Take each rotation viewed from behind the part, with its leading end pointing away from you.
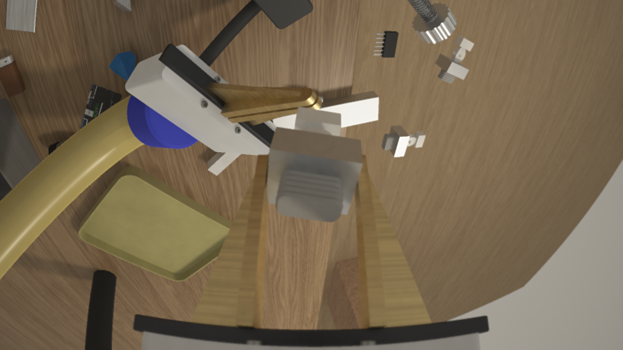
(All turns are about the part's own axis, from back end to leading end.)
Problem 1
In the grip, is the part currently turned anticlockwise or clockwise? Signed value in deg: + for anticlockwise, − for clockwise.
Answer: -8
